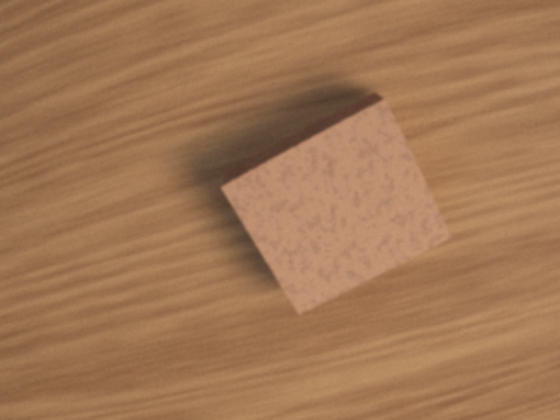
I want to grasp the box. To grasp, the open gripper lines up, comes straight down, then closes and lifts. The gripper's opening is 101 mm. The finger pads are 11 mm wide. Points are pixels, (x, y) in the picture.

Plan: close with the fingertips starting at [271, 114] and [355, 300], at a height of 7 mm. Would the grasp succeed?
Yes.
